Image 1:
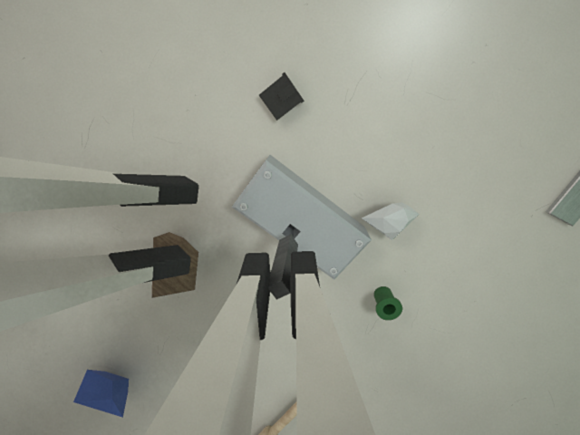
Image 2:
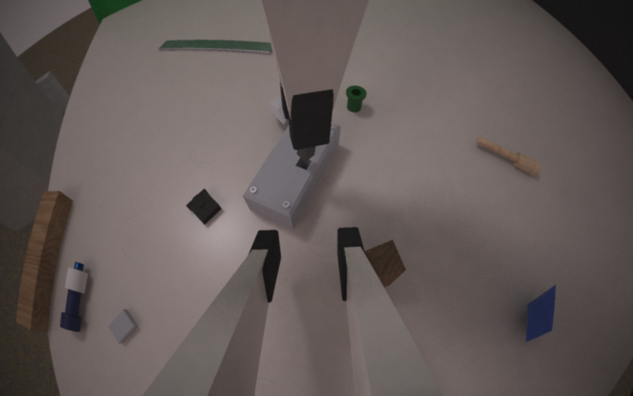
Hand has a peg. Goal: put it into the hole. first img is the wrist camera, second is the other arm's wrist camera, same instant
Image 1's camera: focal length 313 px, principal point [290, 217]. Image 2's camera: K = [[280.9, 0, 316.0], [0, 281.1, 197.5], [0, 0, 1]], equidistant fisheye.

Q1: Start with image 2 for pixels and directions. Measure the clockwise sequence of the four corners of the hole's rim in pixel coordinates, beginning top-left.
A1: [300, 156], [311, 160], [306, 170], [295, 165]

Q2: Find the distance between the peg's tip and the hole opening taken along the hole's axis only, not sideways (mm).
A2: 10.5

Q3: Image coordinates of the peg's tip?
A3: [305, 154]

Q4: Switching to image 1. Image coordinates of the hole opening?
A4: [291, 232]

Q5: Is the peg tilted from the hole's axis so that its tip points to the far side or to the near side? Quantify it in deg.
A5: 4° to the near side

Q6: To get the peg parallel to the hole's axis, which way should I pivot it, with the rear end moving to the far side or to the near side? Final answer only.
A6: near side

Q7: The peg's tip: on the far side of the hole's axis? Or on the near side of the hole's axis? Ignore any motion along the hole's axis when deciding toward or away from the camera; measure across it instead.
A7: far side

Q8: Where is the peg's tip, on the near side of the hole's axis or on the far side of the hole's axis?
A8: far side

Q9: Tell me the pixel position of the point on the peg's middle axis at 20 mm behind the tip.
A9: [285, 260]

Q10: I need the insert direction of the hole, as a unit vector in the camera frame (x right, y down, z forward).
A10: [0.04, -0.33, 0.94]

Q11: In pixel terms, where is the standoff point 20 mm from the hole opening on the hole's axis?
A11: [290, 246]

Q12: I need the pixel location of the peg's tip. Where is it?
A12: [288, 242]

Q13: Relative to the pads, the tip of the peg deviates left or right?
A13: right

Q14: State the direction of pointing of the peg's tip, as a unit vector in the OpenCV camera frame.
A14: [0.09, -0.40, 0.91]

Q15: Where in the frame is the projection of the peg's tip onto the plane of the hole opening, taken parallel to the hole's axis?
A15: [289, 234]

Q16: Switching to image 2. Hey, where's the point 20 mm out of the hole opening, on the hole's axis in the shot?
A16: [302, 144]

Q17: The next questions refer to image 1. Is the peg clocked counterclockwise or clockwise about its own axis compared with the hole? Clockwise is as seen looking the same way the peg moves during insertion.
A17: clockwise

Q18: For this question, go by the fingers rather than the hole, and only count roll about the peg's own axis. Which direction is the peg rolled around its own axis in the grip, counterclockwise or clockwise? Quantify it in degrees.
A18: 30° counterclockwise

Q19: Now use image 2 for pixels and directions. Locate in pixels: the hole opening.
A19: [303, 163]

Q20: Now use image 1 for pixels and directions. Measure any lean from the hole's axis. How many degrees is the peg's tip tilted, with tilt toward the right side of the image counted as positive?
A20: 3°

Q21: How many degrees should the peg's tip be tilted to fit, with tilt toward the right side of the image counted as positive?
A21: -3°

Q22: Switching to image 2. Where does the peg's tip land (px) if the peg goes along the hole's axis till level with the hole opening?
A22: [306, 164]
